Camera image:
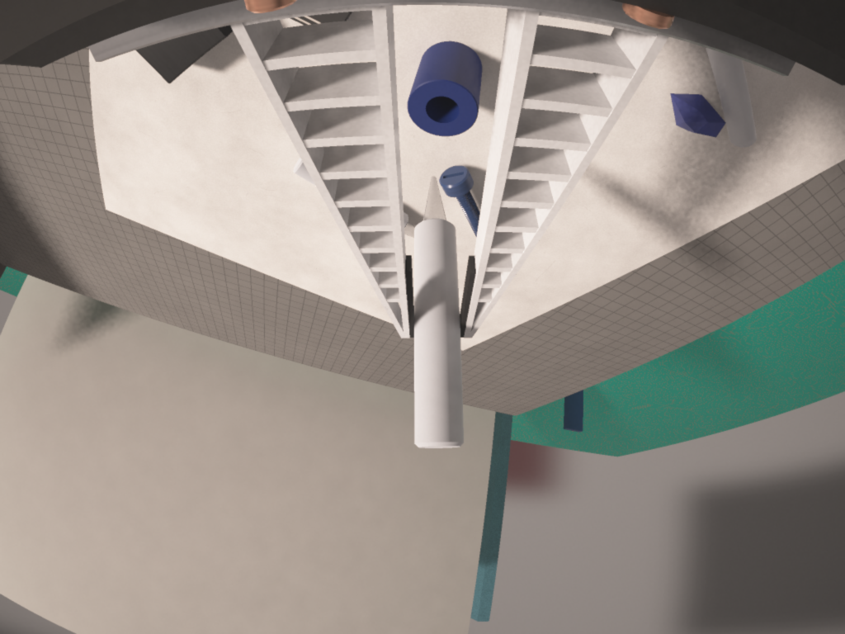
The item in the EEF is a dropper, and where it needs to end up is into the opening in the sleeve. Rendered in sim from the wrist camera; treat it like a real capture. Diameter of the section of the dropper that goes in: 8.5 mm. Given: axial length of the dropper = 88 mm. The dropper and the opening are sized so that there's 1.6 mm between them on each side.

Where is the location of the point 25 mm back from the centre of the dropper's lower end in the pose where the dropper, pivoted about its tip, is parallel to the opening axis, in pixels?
(423, 233)
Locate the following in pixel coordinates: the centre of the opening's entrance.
(442, 109)
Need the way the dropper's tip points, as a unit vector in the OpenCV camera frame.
[-0.01, -0.94, 0.35]
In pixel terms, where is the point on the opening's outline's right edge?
(459, 113)
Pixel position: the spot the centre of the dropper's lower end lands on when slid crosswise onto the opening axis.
(436, 140)
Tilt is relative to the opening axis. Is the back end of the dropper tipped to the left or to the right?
right
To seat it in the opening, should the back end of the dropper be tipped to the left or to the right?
left
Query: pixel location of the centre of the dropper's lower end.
(433, 177)
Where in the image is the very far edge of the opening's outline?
(439, 122)
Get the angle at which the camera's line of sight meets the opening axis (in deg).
35
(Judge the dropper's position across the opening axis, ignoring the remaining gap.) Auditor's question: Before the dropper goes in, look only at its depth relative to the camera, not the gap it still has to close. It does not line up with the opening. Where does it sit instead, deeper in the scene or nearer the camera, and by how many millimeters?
Deeper in the scene, 17 mm
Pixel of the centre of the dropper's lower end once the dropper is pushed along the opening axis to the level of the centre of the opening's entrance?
(439, 145)
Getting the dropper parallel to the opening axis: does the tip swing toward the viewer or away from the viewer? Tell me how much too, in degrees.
6° away
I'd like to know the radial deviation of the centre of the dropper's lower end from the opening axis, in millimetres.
17
